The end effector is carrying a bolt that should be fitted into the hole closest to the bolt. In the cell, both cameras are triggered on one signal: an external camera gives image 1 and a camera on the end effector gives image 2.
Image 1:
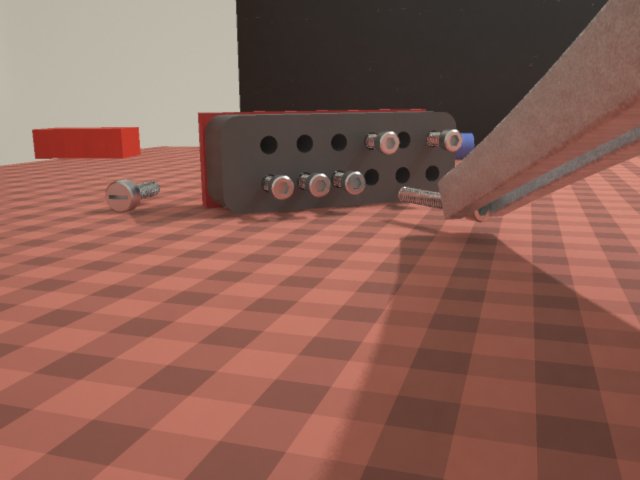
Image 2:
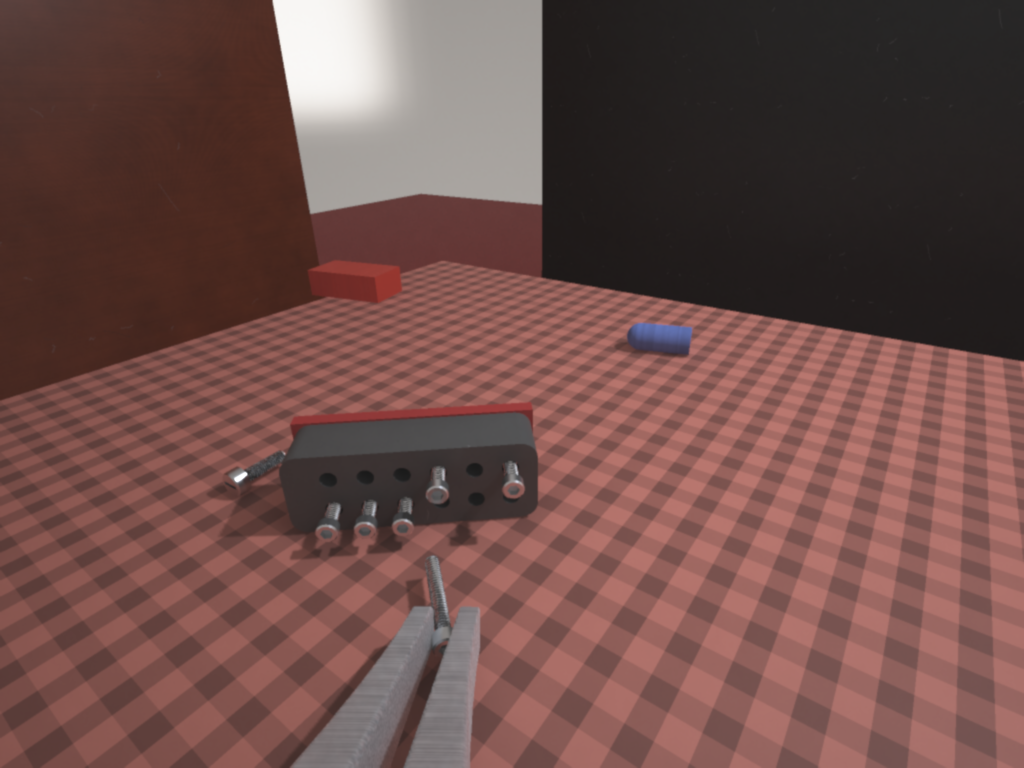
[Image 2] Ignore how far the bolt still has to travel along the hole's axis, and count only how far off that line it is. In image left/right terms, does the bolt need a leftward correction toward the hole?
No

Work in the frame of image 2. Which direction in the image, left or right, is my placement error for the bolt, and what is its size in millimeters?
Left, 2.3 mm

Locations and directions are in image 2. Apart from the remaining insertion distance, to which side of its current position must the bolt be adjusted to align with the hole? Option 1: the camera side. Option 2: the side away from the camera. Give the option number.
1

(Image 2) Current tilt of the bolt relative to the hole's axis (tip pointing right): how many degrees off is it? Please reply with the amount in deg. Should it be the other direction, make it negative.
-8.9
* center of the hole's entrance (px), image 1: x=371, y=177
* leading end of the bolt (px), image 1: x=403, y=194
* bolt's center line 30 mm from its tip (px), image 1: x=469, y=206
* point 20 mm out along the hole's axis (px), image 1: x=398, y=183
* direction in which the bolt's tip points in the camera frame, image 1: [-0.53, -0.18, 0.83]
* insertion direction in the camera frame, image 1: [-0.39, -0.19, 0.90]
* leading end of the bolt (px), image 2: x=431, y=560
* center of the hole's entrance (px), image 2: x=441, y=501
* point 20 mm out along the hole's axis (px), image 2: x=439, y=538
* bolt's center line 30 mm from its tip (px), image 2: x=443, y=634
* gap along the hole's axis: 27.8 mm
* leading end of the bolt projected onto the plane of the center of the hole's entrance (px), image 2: x=434, y=507
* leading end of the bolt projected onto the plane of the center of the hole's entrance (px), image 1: x=365, y=184
